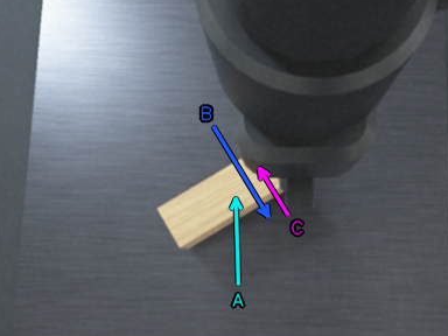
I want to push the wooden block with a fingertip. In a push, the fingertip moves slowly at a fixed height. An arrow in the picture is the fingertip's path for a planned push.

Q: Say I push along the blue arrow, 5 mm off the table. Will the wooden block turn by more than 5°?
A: Yes
